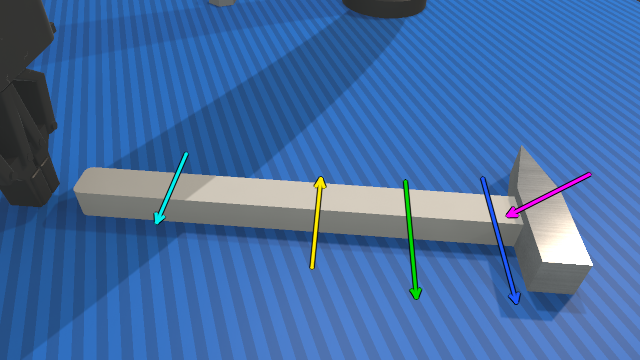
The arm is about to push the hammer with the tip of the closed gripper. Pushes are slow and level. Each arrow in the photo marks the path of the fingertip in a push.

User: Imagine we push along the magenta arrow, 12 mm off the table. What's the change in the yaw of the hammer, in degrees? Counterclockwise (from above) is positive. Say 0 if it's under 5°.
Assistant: 0

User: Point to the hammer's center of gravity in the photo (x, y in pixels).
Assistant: (501, 220)
